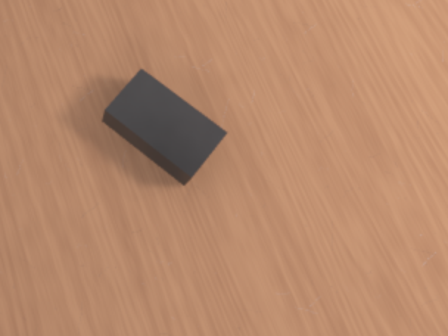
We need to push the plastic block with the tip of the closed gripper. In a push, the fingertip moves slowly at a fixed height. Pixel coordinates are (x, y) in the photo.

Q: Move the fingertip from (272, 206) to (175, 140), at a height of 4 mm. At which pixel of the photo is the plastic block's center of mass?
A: (162, 126)

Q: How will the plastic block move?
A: It slides along with almost no turn.
